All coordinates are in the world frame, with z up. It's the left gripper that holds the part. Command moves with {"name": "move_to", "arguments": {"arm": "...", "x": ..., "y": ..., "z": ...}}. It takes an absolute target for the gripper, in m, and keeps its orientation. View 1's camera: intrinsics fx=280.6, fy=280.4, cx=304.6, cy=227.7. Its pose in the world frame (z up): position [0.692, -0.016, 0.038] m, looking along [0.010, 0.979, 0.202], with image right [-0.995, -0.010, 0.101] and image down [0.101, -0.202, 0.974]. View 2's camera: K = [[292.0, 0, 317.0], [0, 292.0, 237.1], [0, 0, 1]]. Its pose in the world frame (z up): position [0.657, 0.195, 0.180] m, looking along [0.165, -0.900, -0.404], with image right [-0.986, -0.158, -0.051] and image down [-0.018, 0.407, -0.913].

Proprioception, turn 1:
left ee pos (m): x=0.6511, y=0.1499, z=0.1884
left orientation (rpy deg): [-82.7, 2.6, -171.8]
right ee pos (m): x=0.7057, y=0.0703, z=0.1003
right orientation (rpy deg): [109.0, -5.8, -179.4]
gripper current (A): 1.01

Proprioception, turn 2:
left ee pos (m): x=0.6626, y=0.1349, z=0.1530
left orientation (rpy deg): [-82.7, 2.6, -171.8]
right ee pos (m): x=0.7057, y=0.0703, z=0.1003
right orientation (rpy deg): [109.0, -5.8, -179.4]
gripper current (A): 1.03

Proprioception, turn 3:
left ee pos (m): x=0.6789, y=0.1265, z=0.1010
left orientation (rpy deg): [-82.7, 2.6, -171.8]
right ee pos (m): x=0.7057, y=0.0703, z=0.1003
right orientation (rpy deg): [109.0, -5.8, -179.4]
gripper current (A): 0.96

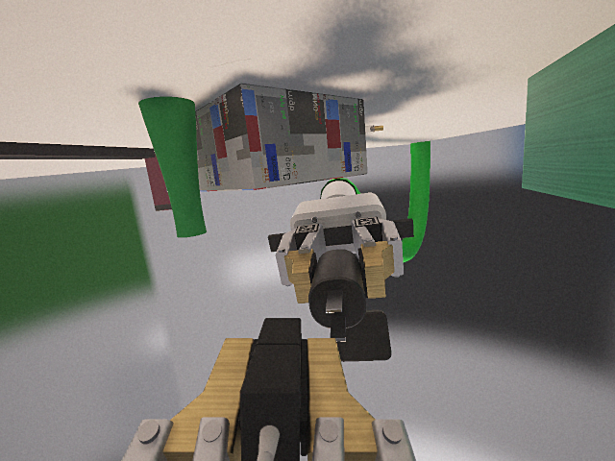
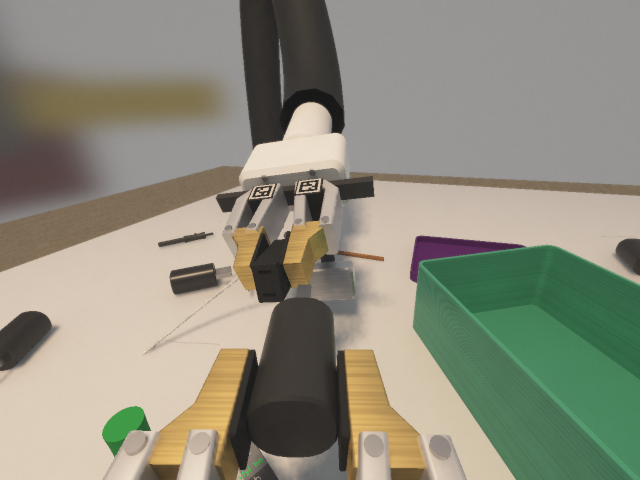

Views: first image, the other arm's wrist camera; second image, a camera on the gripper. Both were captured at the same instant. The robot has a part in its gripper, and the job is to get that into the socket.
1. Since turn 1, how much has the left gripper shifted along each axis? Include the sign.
x=0.0278, y=-0.0234, z=-0.0874
